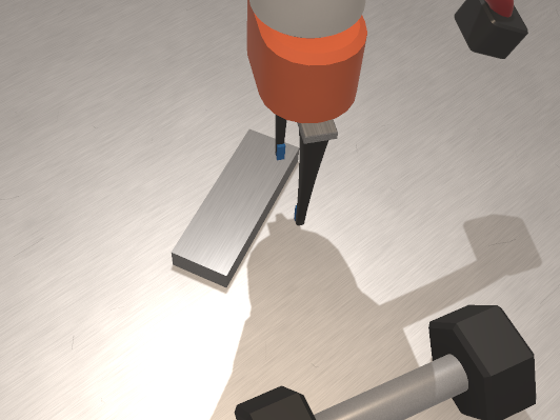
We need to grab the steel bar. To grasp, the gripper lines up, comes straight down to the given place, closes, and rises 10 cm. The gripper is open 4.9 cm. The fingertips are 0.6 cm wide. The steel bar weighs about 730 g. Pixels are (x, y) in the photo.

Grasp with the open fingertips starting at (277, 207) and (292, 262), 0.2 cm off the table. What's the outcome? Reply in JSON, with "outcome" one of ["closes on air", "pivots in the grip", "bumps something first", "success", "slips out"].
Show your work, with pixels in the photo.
Way in: a finger hits the steel bar at (273, 192).
Answer: {"outcome": "bumps something first"}
